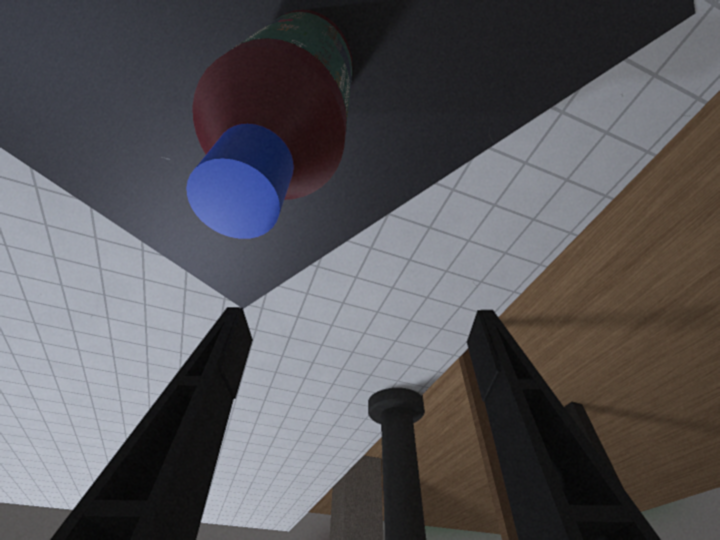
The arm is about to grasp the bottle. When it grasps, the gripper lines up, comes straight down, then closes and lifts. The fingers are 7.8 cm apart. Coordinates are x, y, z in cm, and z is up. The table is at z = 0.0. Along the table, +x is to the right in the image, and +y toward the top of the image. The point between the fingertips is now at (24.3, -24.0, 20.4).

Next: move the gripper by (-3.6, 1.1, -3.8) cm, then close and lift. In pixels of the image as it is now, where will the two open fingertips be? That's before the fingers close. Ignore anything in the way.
(177, 234) and (367, 236)

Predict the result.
The fingers miss it, and close on air.

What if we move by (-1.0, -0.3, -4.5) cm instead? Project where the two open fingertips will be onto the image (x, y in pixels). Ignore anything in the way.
(251, 250) and (423, 251)

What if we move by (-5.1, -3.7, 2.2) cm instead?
(117, 434) and (326, 436)

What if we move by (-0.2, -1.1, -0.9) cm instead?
(255, 322) and (455, 325)

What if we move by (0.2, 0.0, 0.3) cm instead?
(253, 329) and (480, 332)

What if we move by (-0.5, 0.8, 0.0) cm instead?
(229, 309) and (461, 311)

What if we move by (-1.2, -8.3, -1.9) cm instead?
(267, 395) and (410, 396)

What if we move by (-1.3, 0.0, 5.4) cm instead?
(134, 502) and (467, 506)

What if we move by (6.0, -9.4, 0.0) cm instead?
(400, 440) and (548, 442)
